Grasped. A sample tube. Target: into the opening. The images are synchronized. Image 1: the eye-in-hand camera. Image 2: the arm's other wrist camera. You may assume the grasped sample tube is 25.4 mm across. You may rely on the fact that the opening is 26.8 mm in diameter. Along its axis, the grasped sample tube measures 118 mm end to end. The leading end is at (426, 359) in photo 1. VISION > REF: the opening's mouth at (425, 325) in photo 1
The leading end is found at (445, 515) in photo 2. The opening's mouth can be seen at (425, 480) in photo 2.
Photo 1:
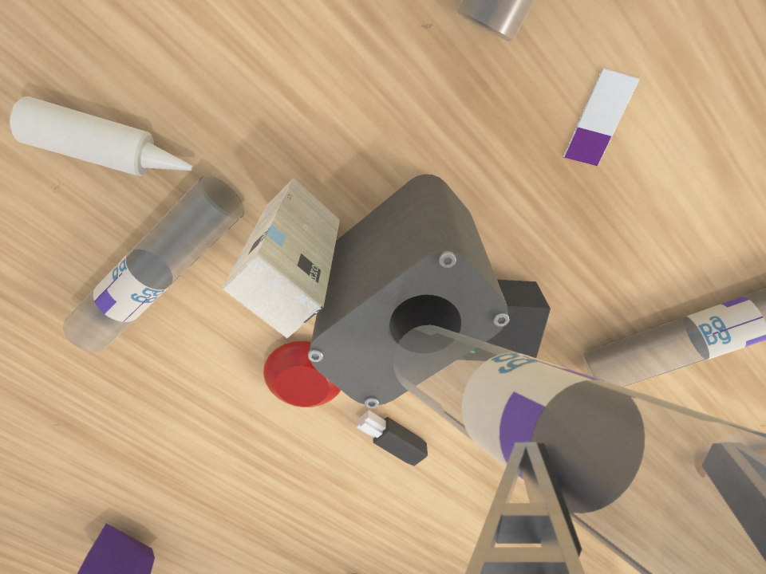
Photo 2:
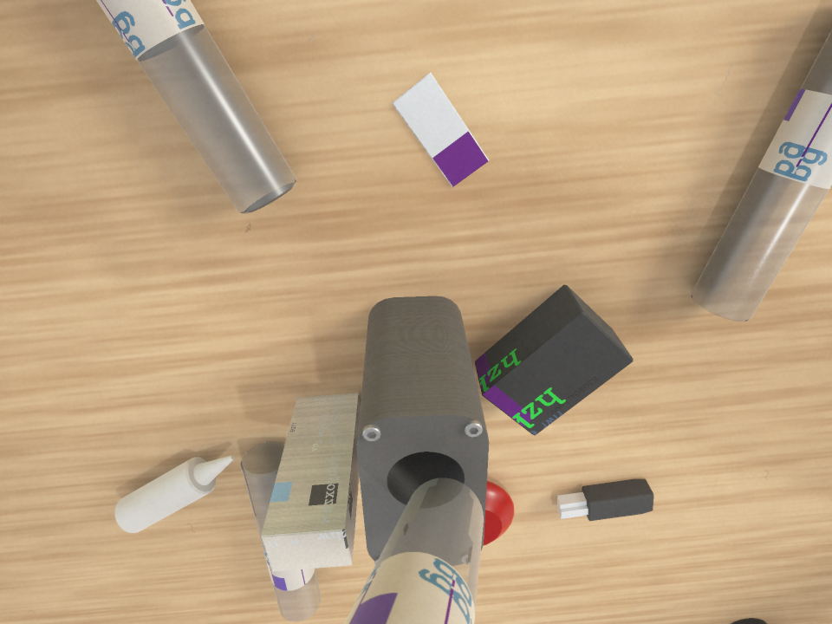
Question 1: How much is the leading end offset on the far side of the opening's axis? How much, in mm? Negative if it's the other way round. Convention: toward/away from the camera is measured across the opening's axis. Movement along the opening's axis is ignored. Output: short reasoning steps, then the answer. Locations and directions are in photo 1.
Photo 1: leading end at (426, 359), opening at (425, 325)
Photo 2: leading end at (445, 515), opening at (425, 480)
Let g be the gap along the axis, d the offset away from photo 1's camera, and s the offset to the right in photo 1
s ≈ -1.3 mm
In photo 1 it looks 12.4 mm out along the axis: 0.58 g + 0.81 d = 12.4
In photo 2 it looks 5.6 mm across the axis (right is positive): 0.82 d + 0.57 s = 5.6
Solving: g = 10.6 mm, d = 7.7 mm
Answer: 7.7
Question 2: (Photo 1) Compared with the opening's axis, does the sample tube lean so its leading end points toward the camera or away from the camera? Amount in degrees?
away, 26°
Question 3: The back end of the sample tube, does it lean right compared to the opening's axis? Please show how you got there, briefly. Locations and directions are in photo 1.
Leading end at (426, 359)
50 mm back along its center line: (491, 394)
If it were straight, that would be at (439, 475)
The difference has a component of 60.6 px right
At about 3.73 px/mm, that's 60.6 / 3.73 = 16.2 mm
Its back end leans asin(16.2 / 50) = 19° that way, so its leading end points left
Answer: yes
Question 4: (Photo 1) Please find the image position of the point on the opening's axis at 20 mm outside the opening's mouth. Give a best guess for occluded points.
(429, 359)
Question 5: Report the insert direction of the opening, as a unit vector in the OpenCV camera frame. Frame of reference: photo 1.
[0.00, -0.52, 0.86]
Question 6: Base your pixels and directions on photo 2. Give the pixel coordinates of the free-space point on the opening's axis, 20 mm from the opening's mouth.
(429, 529)
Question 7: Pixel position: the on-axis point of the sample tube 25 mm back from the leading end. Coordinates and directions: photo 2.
(435, 546)
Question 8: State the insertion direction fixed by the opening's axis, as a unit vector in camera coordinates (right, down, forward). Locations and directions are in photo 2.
[-0.03, -0.48, 0.88]
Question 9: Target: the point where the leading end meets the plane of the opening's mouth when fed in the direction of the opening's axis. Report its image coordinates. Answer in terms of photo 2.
(442, 491)
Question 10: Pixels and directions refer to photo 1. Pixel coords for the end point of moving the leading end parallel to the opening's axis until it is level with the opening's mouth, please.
(424, 341)
